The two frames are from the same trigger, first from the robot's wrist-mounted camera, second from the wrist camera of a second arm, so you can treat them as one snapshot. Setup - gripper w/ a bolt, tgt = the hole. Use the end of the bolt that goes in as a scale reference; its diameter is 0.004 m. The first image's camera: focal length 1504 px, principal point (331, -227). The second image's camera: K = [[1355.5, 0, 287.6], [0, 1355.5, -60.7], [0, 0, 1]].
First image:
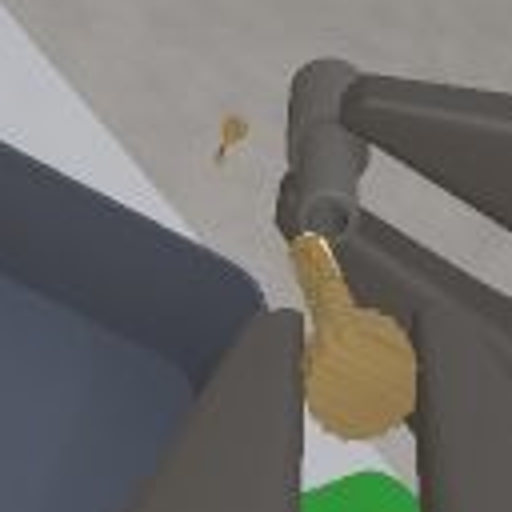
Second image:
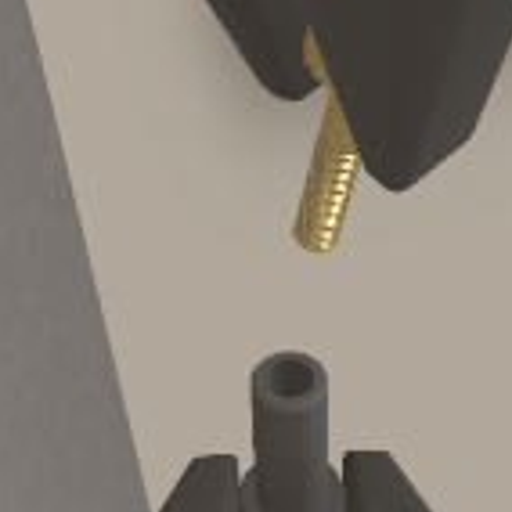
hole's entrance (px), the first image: (327, 220)
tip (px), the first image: (308, 252)
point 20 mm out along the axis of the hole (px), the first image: (325, 333)
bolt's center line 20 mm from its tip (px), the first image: (353, 359)
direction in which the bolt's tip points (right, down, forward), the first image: [-0.20, -0.14, 0.97]
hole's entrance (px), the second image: (289, 378)
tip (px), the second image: (314, 235)
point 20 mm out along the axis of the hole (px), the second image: (285, 202)
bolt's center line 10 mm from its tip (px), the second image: (338, 153)
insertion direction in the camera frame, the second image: [0.02, 0.86, 0.51]
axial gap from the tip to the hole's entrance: 13.0 mm
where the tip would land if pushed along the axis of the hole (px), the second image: (315, 344)
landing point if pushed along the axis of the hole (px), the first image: (310, 184)

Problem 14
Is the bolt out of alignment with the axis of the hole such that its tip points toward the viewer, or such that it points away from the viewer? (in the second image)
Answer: away

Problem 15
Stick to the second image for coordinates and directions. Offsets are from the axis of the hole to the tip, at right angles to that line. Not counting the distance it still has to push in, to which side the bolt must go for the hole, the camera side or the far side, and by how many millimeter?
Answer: To the camera side, 3.8 mm.

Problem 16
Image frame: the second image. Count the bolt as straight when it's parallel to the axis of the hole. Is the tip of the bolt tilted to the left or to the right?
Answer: The tip is tilted to the left.

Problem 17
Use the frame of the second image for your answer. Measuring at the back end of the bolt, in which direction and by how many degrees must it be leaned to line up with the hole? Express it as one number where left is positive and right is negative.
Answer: +11°
